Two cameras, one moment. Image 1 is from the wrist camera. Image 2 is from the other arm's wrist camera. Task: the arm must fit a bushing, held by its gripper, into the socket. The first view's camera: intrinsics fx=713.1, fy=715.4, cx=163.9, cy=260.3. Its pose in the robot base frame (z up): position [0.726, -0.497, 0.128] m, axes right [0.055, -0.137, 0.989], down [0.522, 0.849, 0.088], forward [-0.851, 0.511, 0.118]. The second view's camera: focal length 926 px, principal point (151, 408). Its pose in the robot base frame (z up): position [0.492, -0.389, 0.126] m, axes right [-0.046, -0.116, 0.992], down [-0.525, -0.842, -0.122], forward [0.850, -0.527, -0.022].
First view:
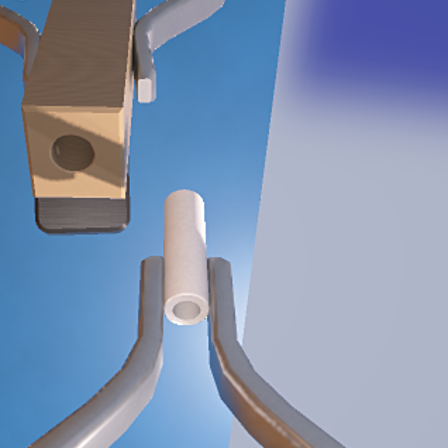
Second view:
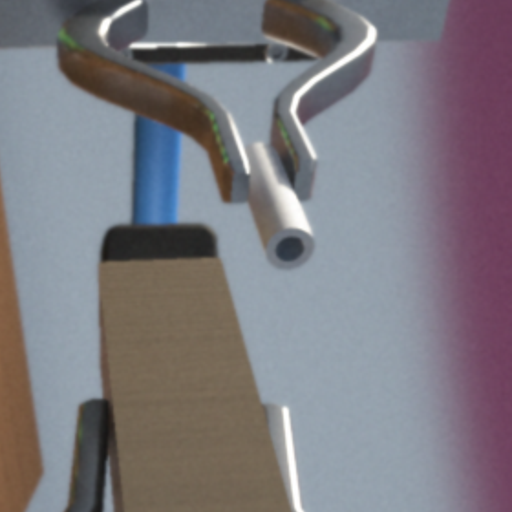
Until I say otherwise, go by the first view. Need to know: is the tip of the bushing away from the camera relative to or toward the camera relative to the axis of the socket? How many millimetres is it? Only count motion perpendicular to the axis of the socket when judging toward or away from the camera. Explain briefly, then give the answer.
Leading end at (183, 205), socket at (72, 154)
Gap along the axis ≈ 3.0 mm
Pushed straight in, it lands at (183, 195)
Its miss has a component of 32.0 px away from the camera
Scale that way ≈ 4.64 px/mm
Offset = 32.0 / 4.64 = 6.9 mm
Answer: Away, 6.9 mm
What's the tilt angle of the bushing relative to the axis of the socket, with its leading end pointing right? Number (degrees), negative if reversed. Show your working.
Leading end at (183, 205)
20 mm back along its center line: (185, 284)
If it were straight, that would be at (185, 285)
The difference has a component of 0.3 px right
At about 6.37 px/mm, that's 0.3 / 6.37 = 0.0 mm
Its tail end leans asin(0.0 / 20) = 0° that way
Answer: 0
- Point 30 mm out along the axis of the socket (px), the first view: (51, 275)
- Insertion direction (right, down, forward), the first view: [0.01, -0.68, 0.74]
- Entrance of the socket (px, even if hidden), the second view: (154, 314)
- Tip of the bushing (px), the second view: (289, 249)
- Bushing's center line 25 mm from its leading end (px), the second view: (257, 163)
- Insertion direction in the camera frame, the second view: [0.10, 0.68, -0.73]
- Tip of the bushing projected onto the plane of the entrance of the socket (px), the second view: (294, 260)
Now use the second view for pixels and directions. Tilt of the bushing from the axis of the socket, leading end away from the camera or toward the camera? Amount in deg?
0°
